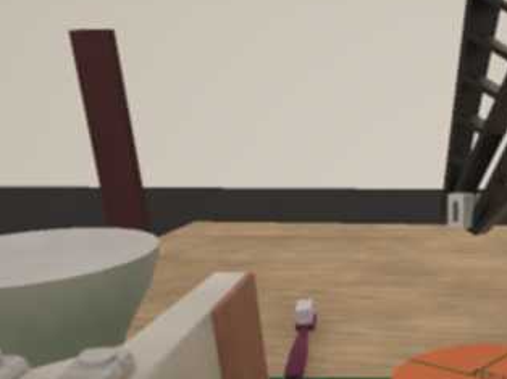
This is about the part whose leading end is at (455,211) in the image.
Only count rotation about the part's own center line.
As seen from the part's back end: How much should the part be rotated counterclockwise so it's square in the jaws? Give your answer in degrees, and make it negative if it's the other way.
27.9
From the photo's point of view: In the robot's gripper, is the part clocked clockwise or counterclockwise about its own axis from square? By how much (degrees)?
27.9° counterclockwise
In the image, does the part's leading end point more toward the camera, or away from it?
toward
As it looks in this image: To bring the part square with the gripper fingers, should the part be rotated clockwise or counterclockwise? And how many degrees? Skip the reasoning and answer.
27.9° clockwise
